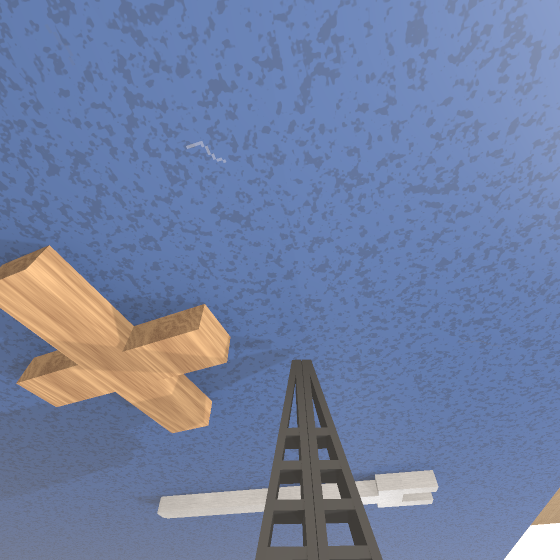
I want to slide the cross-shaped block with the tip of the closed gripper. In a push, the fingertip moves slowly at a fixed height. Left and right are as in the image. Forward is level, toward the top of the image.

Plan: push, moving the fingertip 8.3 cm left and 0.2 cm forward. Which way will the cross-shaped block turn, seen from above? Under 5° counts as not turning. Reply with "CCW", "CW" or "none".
none

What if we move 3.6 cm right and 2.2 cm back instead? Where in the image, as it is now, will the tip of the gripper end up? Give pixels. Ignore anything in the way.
(380, 393)
